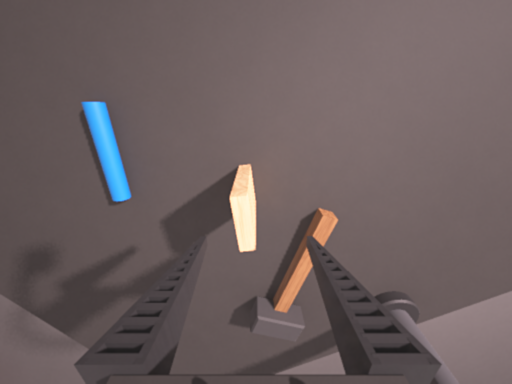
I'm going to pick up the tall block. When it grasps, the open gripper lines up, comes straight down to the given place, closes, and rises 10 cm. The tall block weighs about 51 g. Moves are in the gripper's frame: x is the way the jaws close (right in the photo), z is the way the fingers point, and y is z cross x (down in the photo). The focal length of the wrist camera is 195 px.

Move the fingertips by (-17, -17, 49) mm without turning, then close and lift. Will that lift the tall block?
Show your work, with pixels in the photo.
Open fingertips: (199, 196) and (279, 196)
Their height above the table: 73 mm
Way in: clear.
The fingers overlap it by 29 mm from their tips.
Width at the pads: 16 mm
Once gripped, the pads press on it head-on.
Weight: about 51 g
Center of mass: (246, 200), 16 mm horizontally from the middle of where it's gripped
The pads can hold that.
Answer: Yes.

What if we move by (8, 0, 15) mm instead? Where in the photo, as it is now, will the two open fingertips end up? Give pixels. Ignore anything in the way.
(219, 230) and (311, 230)

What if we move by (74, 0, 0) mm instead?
(299, 240) and (399, 240)

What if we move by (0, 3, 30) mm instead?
(214, 224) and (298, 224)

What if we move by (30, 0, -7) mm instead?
(243, 246) and (347, 246)

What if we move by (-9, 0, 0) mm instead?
(195, 241) and (295, 240)

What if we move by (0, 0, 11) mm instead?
(210, 233) and (303, 232)

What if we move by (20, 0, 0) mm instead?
(232, 241) and (331, 240)

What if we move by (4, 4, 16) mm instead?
(216, 233) and (306, 232)
